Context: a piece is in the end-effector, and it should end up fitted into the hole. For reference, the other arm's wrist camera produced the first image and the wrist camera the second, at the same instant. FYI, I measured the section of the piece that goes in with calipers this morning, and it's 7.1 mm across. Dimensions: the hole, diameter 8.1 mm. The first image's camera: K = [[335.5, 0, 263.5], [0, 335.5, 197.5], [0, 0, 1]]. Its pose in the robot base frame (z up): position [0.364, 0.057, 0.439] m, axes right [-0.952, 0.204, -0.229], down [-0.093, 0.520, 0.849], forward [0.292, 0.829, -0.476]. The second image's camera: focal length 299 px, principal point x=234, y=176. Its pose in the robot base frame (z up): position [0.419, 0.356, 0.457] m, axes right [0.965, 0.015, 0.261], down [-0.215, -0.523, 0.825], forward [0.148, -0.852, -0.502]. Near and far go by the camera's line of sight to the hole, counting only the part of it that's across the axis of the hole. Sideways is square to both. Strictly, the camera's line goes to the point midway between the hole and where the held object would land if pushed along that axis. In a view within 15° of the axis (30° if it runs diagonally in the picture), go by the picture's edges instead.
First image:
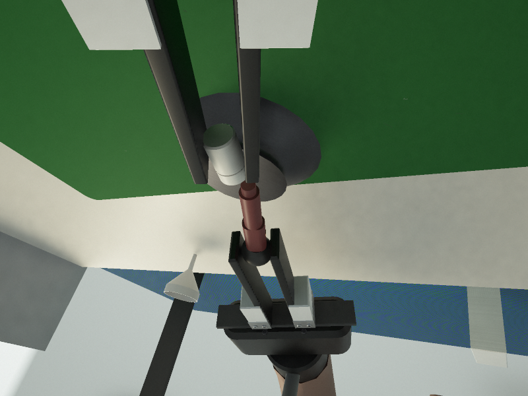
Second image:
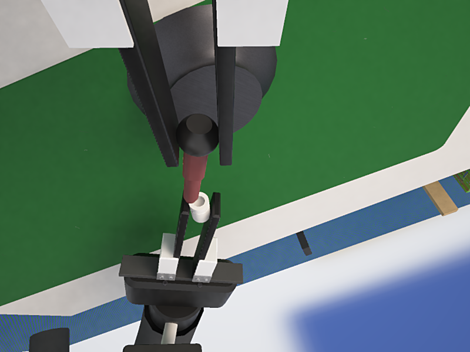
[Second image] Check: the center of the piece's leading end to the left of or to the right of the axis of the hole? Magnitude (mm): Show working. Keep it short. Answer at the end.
Tip at x=190, y=198, hole at x=198, y=201
Gap along the axis ≈ 7.5 mm
Pushed straight in, it lands at x=191, y=203
Its miss has a component of 7.3 px to the left
Scale that way ≈ 1.48 px/mm
Offset = 7.3 / 1.48 = 4.9 mm
=> 4.9 mm left

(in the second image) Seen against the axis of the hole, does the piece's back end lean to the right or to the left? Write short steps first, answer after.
Tip at x=190, y=198
50 mm back along its center line: x=195, y=158
If it were straight, that would be at x=180, y=157
The difference has a component of 14.5 px to the right
At about 1.95 px/mm, that's 14.5 / 1.95 = 7.4 mm
Its back end leans asin(7.4 / 50) = 9° that way, so its tip points to the left
=> right

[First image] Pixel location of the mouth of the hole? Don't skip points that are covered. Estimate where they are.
x=234, y=172

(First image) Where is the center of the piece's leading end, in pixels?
x=248, y=184

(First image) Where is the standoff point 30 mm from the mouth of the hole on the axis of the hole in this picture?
x=249, y=208

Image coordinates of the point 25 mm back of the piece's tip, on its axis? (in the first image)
x=252, y=213

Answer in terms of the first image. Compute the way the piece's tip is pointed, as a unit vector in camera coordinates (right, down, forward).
[-0.04, -0.56, -0.83]

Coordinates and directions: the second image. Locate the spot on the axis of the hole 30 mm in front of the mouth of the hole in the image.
x=194, y=179

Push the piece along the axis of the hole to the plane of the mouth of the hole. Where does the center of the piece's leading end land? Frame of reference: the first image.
x=244, y=175

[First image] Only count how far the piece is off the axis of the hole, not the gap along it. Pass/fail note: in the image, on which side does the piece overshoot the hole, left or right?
Right

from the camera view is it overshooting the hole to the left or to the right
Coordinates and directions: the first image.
to the right

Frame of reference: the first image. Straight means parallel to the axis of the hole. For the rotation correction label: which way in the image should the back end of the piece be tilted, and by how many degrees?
Right, 8°

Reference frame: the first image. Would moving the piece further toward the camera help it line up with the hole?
No

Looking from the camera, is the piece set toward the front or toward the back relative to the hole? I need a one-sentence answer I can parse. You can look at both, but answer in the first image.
It is set toward the front.
